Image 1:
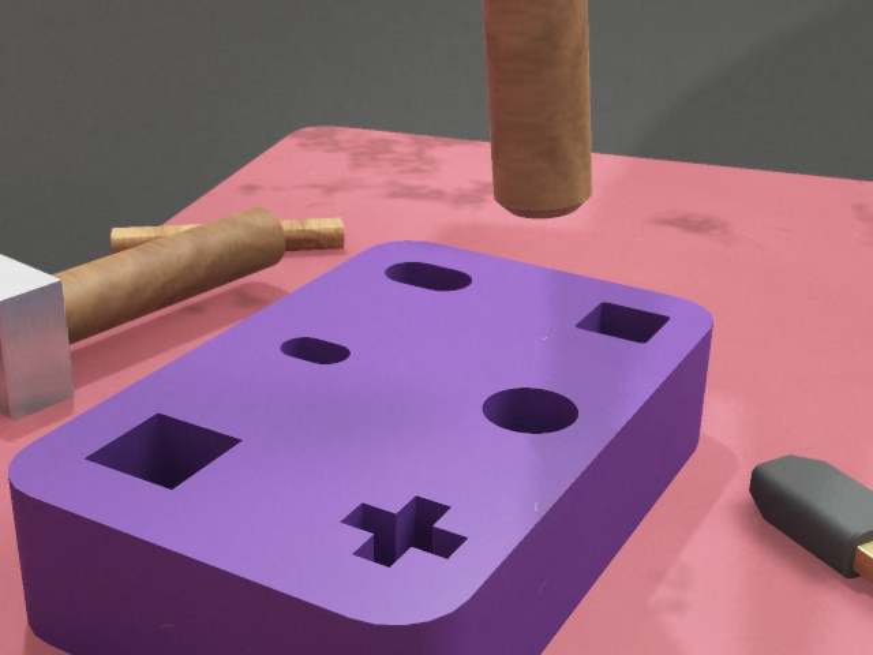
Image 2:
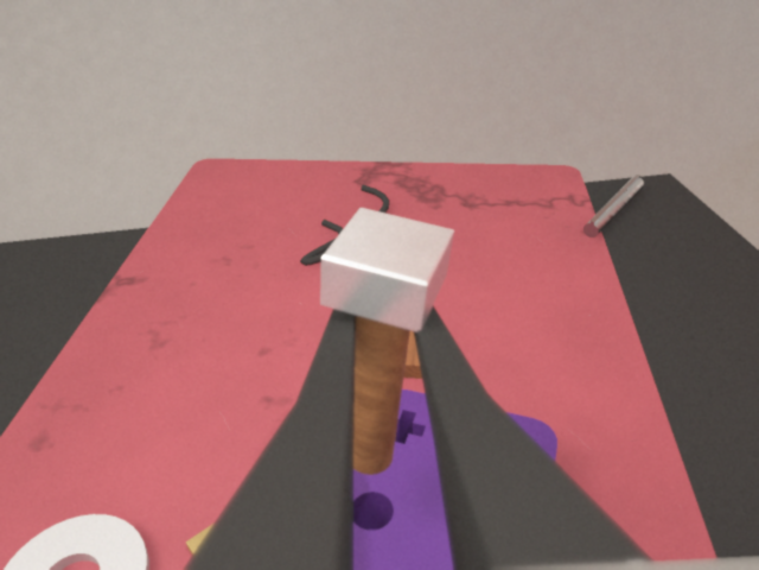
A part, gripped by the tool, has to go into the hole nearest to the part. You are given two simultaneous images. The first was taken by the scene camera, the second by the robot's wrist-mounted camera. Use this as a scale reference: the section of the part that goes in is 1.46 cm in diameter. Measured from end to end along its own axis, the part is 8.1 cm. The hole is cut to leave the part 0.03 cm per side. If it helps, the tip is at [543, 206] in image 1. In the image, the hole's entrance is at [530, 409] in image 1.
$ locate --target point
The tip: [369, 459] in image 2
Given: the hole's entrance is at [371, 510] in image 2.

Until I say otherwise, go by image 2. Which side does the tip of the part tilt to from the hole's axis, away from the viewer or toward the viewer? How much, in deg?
0°

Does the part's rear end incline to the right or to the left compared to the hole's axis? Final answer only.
right

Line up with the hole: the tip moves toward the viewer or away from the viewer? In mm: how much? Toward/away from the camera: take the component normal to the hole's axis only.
away, 3.2 mm

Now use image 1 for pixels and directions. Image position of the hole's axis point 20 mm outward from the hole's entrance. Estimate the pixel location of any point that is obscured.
[537, 292]

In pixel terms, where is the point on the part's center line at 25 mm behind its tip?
[536, 38]

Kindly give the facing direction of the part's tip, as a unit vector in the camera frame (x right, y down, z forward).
[0.07, 0.91, 0.41]

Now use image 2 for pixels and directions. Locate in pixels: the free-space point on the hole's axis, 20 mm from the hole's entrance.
[370, 475]

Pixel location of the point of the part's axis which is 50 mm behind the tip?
[381, 339]

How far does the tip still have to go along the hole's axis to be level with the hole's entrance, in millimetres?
32.5 mm

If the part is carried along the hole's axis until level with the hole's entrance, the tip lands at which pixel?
[372, 518]

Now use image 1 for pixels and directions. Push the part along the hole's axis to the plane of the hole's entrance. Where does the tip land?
[531, 400]

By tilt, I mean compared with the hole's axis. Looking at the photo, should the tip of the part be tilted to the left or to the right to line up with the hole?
To the left.

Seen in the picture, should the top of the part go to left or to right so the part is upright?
right
